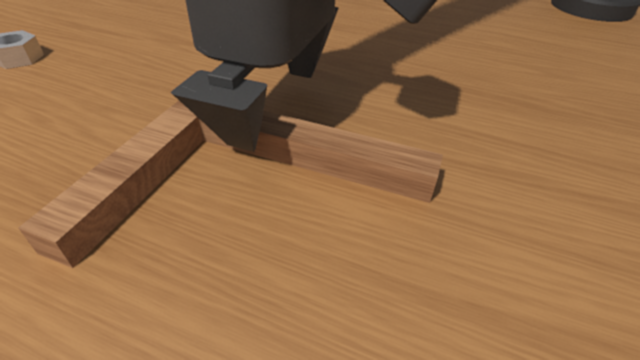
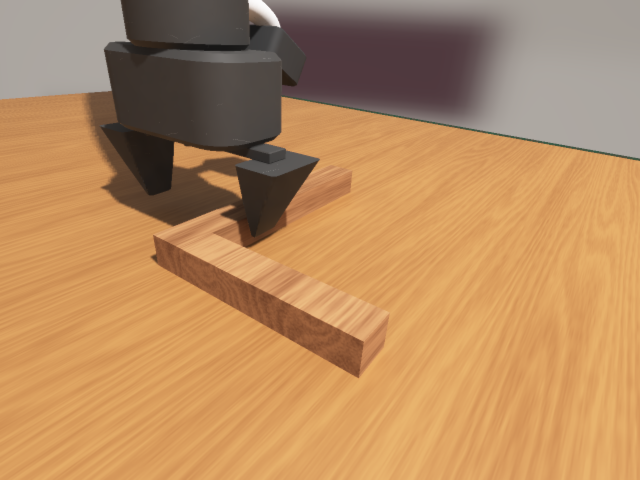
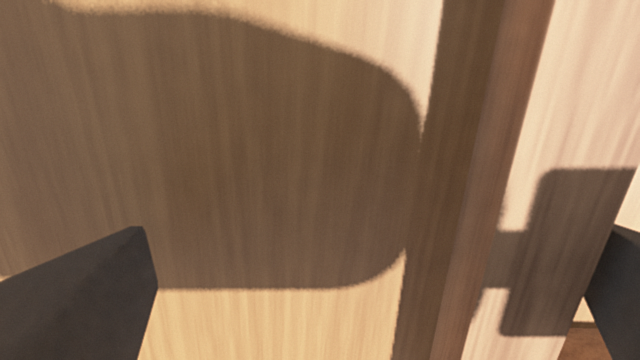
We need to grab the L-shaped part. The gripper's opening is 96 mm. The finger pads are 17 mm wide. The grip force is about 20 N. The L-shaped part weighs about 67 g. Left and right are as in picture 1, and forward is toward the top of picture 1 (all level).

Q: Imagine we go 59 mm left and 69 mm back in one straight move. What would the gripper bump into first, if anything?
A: The L-shaped part
